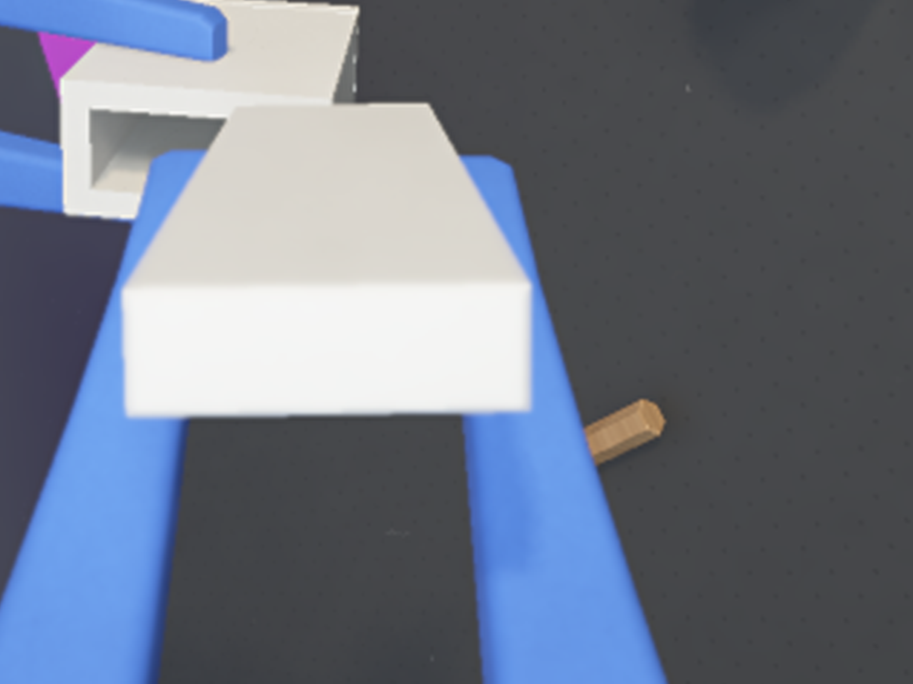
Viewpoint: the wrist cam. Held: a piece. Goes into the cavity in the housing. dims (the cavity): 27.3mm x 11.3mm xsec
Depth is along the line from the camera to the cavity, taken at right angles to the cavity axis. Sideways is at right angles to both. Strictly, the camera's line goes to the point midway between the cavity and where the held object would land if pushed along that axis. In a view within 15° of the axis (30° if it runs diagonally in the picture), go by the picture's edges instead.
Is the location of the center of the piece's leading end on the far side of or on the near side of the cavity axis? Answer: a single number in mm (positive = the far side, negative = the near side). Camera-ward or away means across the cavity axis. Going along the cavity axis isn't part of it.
-10.9
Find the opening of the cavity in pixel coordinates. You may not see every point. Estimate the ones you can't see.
(194, 157)
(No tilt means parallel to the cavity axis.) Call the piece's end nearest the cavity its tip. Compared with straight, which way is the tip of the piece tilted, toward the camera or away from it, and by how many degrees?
Away from the camera, 13°
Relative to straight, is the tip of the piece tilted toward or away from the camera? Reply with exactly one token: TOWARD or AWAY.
AWAY
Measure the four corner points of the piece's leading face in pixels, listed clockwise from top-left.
(240, 109), (423, 106), (423, 159), (241, 162)
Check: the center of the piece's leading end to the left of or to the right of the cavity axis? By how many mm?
14.9 mm right
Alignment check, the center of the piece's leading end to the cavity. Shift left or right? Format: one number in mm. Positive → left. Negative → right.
14.9
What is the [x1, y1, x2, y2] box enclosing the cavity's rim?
[89, 108, 302, 206]
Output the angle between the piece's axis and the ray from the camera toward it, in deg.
9
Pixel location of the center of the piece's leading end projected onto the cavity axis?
(191, 163)
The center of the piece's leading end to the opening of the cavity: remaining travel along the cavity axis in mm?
1.9 mm
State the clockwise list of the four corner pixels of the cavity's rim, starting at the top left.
(89, 108), (302, 124), (299, 206), (90, 189)
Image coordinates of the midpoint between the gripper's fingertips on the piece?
(331, 170)
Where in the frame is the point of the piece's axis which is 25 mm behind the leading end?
(331, 172)
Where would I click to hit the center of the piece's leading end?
(332, 134)
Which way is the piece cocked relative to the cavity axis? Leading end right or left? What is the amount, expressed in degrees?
0°
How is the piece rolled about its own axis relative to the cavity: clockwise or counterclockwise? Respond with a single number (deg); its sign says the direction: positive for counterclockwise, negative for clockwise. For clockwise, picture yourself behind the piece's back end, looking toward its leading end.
4
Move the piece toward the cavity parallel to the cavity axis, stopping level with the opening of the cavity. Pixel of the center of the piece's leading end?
(333, 129)
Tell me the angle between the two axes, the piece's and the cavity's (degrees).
13
